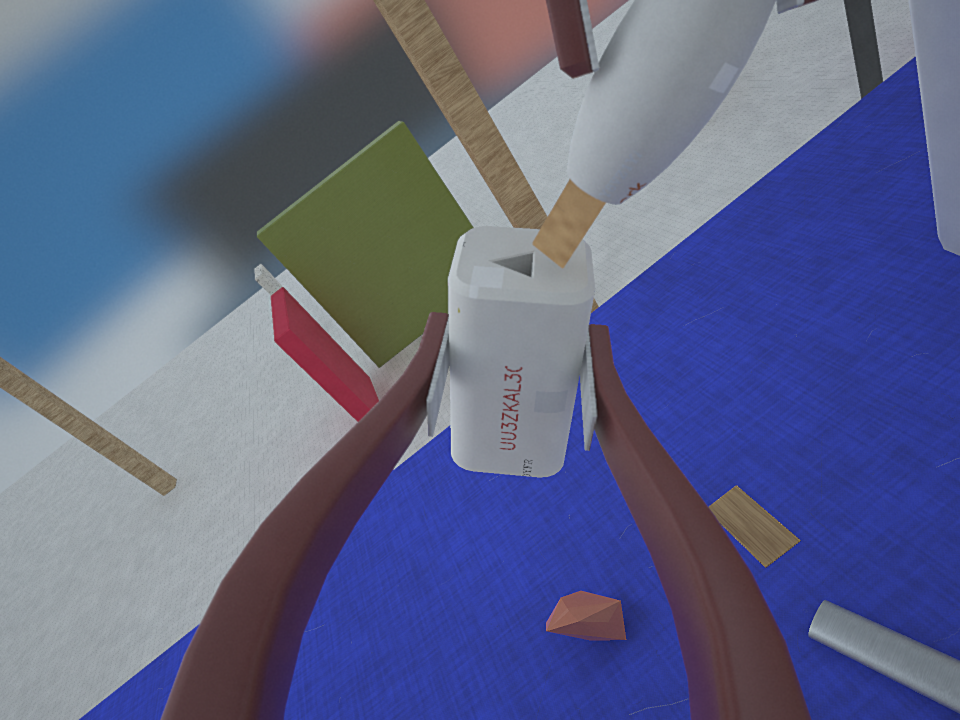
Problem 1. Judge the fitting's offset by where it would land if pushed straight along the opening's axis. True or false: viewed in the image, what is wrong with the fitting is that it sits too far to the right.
True

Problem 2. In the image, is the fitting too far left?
No

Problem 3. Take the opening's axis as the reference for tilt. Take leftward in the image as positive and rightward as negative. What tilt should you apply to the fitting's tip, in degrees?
-23°

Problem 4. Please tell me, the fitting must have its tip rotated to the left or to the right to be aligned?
To the right.

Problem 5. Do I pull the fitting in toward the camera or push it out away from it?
Push it out away from the camera, 1.9 mm.

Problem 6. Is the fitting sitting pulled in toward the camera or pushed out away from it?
Pulled in toward the camera, 1.9 mm.
